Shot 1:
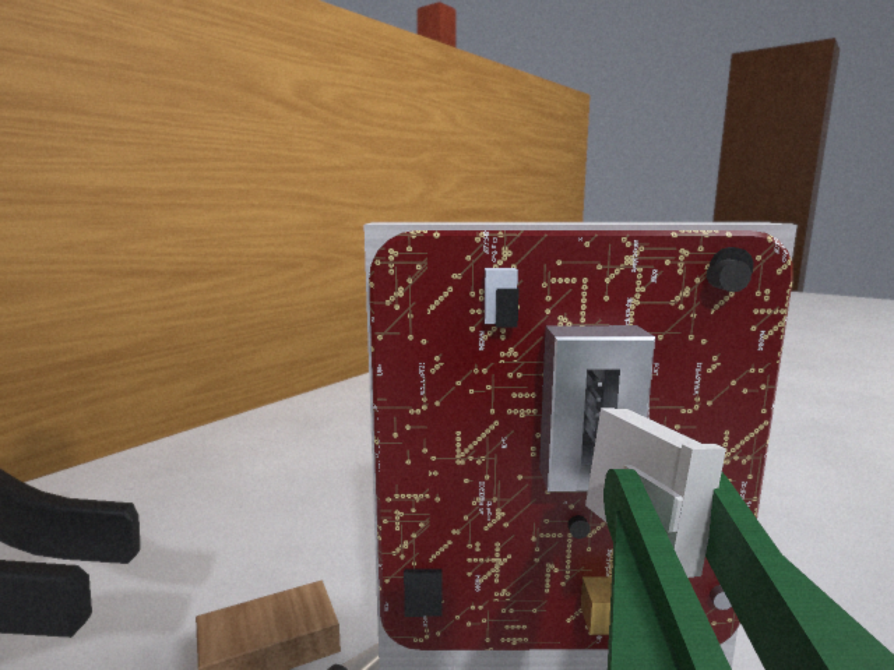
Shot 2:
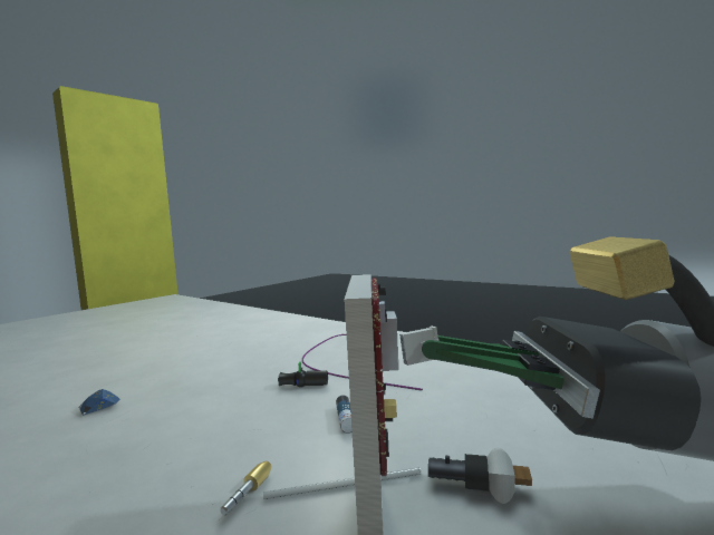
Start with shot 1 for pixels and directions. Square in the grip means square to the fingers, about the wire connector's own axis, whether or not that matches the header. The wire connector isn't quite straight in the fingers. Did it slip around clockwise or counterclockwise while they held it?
It slipped around clockwise, 7 degrees.
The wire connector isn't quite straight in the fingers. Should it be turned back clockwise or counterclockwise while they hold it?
It should be turned back counterclockwise, 7 degrees.
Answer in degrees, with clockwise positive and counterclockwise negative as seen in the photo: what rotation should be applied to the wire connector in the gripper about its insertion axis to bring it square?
-7°
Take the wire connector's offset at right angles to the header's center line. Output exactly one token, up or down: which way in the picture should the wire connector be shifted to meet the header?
up
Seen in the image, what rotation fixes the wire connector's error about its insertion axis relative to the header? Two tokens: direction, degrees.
anticlockwise 7
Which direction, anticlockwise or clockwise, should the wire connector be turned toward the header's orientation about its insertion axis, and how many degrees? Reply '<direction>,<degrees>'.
anticlockwise,7
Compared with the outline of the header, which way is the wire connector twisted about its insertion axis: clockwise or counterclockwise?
It's twisted clockwise.
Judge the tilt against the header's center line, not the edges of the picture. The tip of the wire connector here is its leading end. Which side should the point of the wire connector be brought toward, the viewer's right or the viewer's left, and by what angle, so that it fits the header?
The viewer's right, 19°
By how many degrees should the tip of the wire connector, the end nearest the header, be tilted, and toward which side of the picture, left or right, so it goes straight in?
19° to the right
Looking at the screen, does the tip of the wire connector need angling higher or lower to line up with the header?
Higher
